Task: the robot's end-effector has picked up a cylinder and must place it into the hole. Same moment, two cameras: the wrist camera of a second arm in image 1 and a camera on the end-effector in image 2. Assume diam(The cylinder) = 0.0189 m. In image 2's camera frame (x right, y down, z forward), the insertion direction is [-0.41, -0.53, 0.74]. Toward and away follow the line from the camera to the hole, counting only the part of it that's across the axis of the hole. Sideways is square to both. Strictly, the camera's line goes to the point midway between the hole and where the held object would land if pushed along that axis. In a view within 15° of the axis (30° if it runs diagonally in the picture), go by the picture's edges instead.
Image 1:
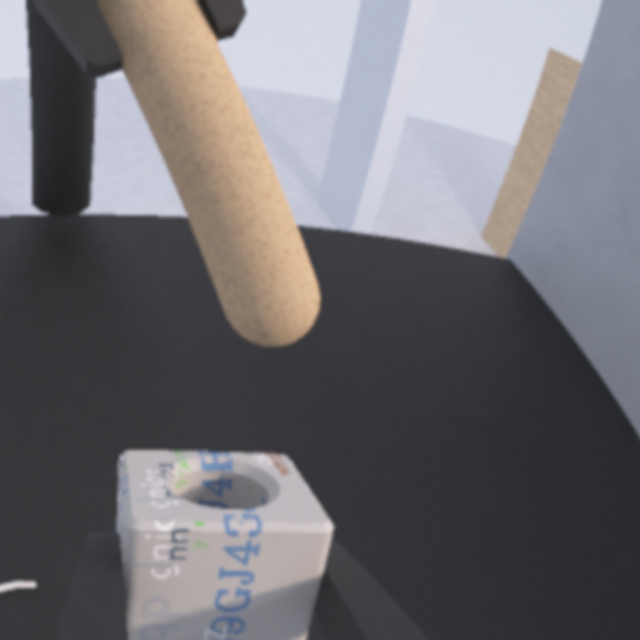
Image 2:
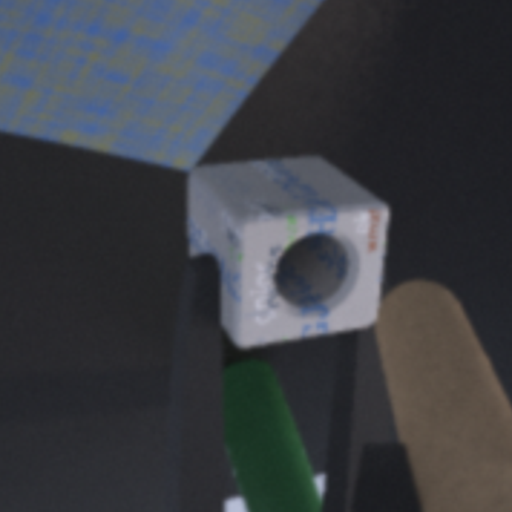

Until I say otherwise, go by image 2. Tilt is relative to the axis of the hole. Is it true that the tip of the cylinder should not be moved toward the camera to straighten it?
No
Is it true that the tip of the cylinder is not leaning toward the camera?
Yes
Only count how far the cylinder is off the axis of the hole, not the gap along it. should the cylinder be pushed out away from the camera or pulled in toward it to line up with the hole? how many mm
pulled in toward the camera, 6 mm
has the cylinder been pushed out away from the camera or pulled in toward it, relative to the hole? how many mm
pushed out away from the camera, 6 mm
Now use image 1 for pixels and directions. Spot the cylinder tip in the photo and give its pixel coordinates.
(286, 342)
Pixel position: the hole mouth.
(221, 481)
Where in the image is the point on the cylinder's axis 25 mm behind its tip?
(242, 220)
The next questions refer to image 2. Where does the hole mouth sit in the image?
(315, 274)
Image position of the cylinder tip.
(414, 310)
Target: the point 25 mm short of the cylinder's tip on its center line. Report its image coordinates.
(430, 354)
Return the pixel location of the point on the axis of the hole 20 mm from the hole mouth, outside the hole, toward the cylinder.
(351, 311)
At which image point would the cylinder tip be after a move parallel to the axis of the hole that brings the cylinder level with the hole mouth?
(356, 257)
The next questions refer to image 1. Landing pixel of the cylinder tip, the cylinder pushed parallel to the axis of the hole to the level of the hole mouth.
(269, 476)
